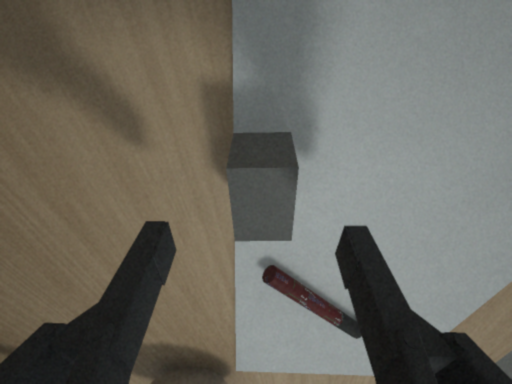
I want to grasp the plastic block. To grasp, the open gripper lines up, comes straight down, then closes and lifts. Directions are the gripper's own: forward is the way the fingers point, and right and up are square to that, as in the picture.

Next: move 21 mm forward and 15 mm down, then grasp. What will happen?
It's held firmly, and lifts cleanly.

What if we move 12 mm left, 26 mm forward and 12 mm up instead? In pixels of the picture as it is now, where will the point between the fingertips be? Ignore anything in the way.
[234, 186]

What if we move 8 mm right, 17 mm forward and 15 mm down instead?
[270, 232]
